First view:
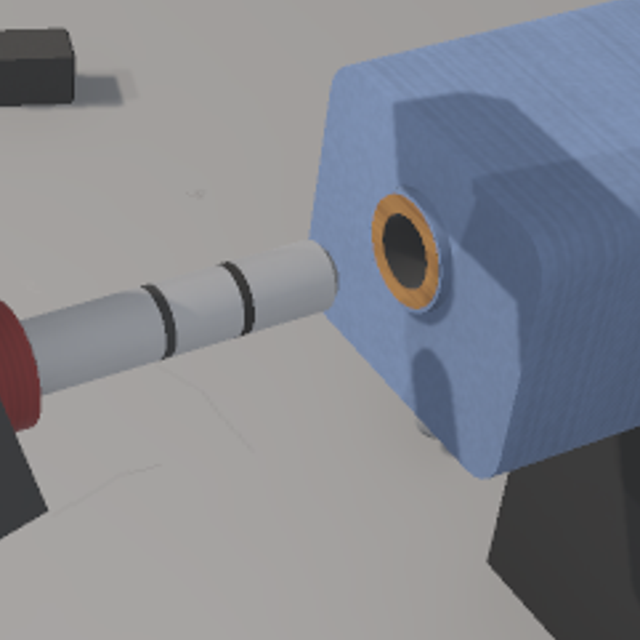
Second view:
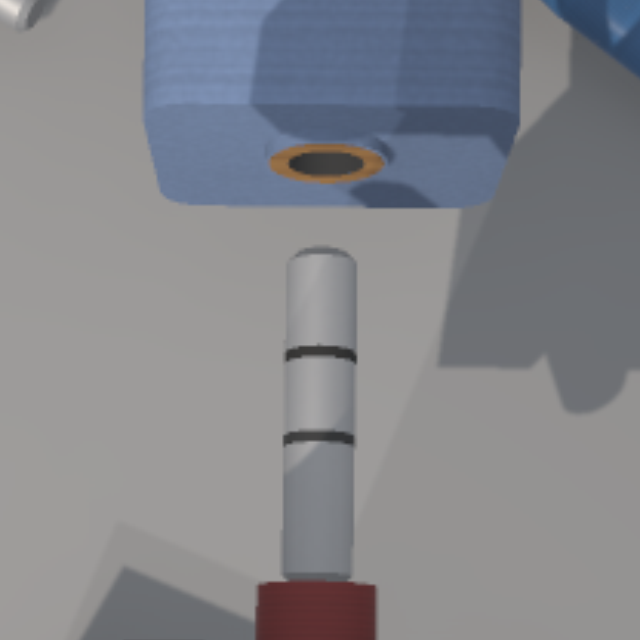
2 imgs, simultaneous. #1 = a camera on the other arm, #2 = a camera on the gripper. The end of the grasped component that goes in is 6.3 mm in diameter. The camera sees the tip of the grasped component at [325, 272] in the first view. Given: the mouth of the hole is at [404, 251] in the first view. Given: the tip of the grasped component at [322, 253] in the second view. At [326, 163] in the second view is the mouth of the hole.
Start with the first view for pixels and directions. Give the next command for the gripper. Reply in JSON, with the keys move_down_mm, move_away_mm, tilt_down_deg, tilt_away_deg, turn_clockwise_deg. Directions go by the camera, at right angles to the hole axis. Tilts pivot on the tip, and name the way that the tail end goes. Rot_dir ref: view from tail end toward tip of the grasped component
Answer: {"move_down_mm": 0.2, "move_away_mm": -0.2, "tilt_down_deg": 0, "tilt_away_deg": 0, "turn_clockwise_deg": 0}
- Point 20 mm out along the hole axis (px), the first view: [208, 308]
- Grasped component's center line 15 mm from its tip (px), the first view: [173, 316]
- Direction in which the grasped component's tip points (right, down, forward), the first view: [0.87, -0.28, 0.41]
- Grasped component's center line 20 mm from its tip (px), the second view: [318, 475]
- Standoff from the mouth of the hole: 8.2 mm
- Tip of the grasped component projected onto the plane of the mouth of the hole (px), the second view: [323, 163]
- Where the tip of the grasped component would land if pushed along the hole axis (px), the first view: [403, 249]
